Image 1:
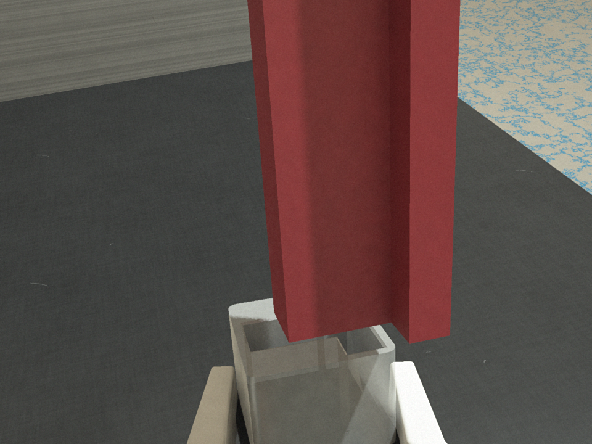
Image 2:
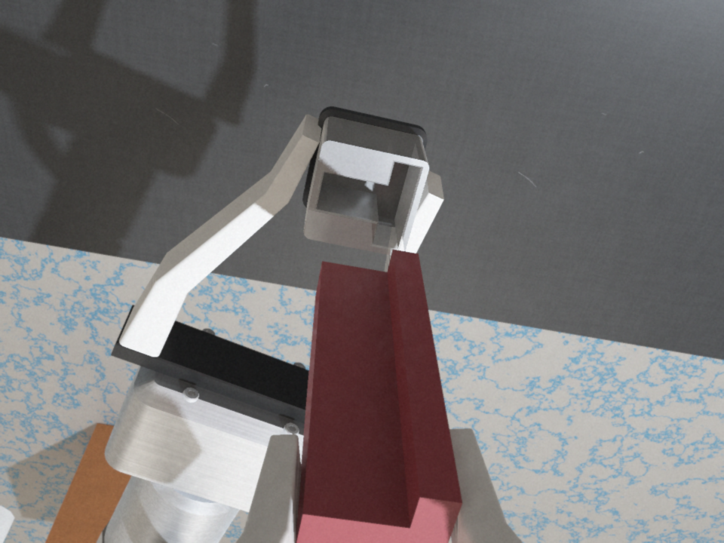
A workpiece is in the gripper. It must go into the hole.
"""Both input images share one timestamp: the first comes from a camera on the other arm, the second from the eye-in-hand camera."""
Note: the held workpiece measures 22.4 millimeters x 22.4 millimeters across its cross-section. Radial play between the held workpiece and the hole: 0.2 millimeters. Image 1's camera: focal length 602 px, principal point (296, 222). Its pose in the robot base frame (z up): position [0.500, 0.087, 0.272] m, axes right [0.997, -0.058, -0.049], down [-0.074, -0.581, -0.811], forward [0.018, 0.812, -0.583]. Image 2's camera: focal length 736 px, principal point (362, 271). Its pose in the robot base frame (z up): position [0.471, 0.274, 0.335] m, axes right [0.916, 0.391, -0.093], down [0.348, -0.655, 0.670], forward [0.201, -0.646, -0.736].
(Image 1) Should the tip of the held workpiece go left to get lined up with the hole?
yes
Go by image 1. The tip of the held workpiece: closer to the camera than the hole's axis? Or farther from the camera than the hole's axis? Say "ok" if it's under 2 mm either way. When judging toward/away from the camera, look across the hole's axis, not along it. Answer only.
closer
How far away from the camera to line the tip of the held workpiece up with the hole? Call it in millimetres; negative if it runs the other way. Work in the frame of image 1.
+16
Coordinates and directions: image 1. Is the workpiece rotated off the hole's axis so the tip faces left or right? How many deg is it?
0°
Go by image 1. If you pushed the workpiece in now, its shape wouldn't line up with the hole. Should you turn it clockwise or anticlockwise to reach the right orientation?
Turn it clockwise.
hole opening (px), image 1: (305, 325)
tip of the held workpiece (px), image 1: (350, 313)
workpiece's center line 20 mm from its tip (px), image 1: (346, 192)
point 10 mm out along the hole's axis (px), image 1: (302, 278)
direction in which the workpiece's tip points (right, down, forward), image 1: [0.06, 0.93, 0.35]
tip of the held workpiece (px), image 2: (363, 285)
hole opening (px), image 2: (365, 201)
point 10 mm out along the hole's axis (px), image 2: (365, 217)
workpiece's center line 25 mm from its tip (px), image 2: (365, 342)
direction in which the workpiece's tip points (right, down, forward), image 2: [-0.01, -0.47, 0.88]
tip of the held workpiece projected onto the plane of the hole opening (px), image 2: (363, 264)
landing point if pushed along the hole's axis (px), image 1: (352, 374)
